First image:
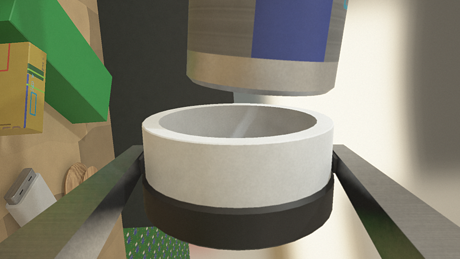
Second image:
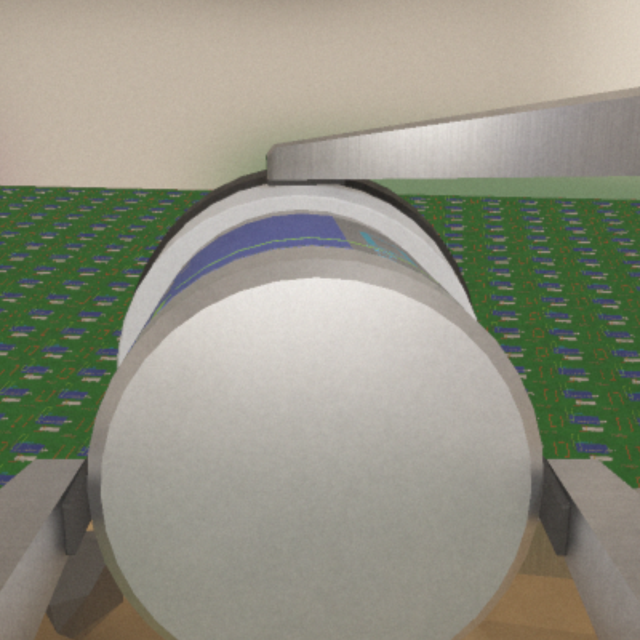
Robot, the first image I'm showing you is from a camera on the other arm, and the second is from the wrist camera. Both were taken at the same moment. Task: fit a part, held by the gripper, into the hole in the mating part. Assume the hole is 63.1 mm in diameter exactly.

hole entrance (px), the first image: (237, 117)
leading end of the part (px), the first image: (259, 83)
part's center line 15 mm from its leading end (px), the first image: (262, 44)
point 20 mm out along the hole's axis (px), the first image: (237, 67)
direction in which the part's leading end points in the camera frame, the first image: [-0.07, 0.96, 0.28]
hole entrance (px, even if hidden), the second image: (300, 380)
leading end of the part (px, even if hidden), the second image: (300, 360)
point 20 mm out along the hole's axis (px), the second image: (298, 413)
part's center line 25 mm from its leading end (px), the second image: (304, 392)
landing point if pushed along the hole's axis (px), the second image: (301, 340)
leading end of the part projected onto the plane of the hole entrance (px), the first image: (258, 117)
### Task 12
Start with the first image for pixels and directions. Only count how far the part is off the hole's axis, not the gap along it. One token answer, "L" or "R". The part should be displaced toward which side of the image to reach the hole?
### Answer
L
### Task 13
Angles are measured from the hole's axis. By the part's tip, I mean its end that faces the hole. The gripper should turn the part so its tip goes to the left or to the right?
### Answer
So the tip goes to the right.
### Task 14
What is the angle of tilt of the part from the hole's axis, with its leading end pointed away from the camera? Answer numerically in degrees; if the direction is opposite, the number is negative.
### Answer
+2
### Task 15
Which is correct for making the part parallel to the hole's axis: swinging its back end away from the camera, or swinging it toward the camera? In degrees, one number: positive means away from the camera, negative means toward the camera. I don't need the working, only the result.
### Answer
+2
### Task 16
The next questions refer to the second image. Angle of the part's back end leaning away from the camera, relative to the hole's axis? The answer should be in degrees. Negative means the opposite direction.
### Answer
-5
